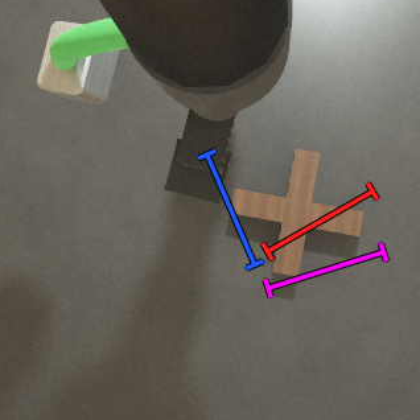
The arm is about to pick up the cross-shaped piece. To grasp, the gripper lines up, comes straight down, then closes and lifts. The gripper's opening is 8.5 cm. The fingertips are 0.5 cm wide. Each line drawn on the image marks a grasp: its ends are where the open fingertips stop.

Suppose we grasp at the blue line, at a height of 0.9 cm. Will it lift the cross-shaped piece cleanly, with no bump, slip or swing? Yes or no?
No
